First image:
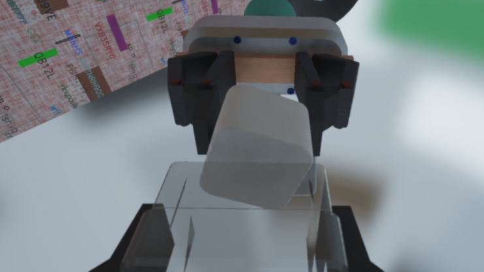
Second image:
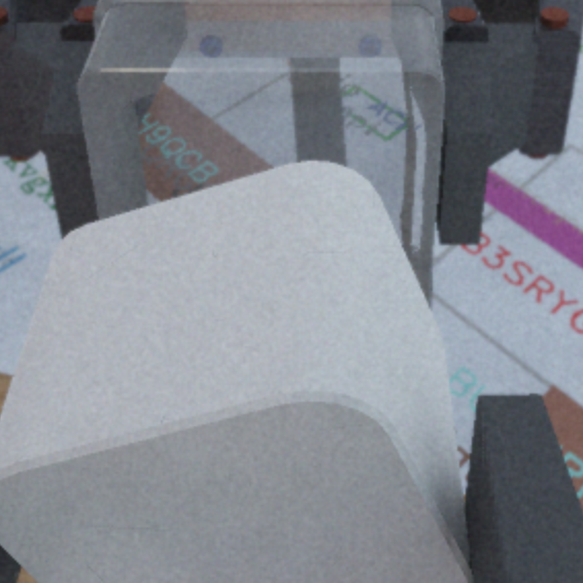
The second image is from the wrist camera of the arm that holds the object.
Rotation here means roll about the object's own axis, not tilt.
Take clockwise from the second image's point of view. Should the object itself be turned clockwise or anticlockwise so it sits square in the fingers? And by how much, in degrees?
20° clockwise

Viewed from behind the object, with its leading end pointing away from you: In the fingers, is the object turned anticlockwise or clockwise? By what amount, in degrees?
20° anticlockwise
